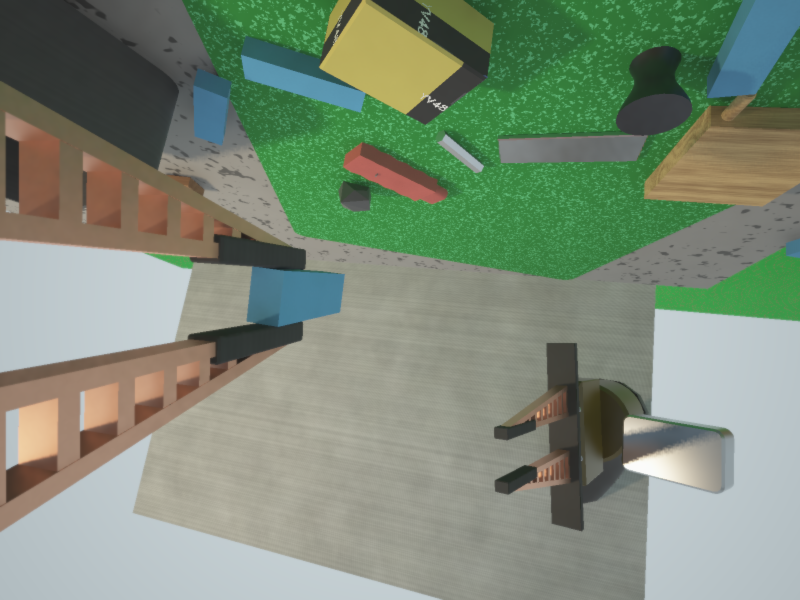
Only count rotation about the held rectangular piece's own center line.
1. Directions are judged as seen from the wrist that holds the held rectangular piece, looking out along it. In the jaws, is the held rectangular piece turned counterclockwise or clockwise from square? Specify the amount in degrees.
clockwise, 5°

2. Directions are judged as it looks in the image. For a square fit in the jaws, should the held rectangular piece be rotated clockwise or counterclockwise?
counterclockwise
